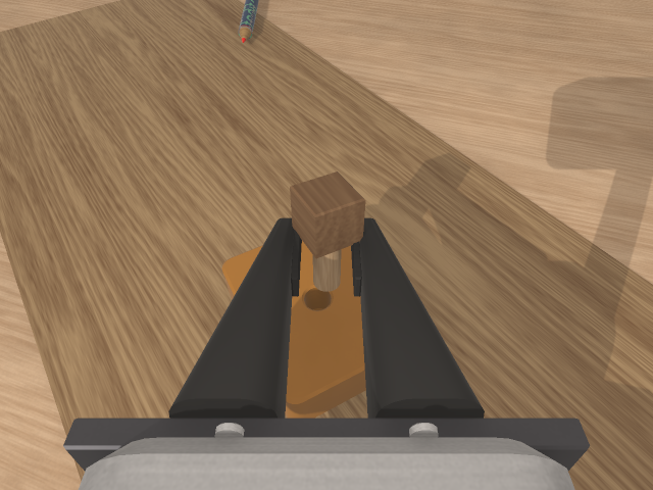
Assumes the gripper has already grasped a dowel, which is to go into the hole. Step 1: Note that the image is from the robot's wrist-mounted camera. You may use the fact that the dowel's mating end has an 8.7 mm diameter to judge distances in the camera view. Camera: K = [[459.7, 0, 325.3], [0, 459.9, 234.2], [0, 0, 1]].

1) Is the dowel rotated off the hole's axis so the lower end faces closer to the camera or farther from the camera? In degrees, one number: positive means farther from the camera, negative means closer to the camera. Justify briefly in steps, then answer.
If it were straight, the dowel would be seen about 35° from end-on
It's seen about 42° from end-on
Its top leans 42 - 35 = 7° farther from the camera, so its lower end points closer to the camera
Answer: -7

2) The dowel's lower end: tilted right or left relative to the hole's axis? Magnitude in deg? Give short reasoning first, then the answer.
Lower end at (326, 281)
30 mm back along its center line: (327, 208)
If it were straight, that would be at (325, 217)
The difference has a component of 2.5 px right
At about 3.63 px/mm, that's 2.5 / 3.63 = 0.7 mm
Its top leans asin(0.7 / 30) = 1° that way, so its lower end points left
Answer: left, 1°

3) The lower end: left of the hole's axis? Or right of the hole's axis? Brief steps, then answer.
Lower end at (326, 281), hole at (317, 297)
Gap along the axis ≈ 12.2 mm
Pushed straight in, it lands at (327, 302)
Its miss has a component of 9.6 px right
Scale that way ≈ 2.91 px/mm
Offset = 9.6 / 2.91 = 3.3 mm
Answer: right

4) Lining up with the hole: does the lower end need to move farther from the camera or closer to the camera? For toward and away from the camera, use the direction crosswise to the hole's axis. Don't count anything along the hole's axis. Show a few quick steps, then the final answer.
Lower end at (326, 281), hole at (317, 297)
Gap along the axis ≈ 12.2 mm
Pushed straight in, it lands at (327, 302)
Its miss has a component of 5.2 px closer to the camera
Scale that way ≈ 2.46 px/mm
Offset = 5.2 / 2.46 = 2.1 mm
Answer: farther

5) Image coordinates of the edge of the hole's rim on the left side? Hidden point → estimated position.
(304, 298)

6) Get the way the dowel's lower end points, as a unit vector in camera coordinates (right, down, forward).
[0.00, 0.74, 0.67]
